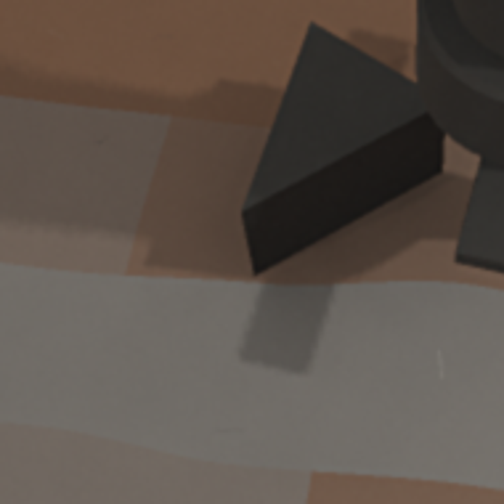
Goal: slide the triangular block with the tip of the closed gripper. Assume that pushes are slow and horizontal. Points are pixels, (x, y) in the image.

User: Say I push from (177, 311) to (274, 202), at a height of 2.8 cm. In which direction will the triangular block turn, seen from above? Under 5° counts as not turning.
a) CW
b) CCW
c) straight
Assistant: c
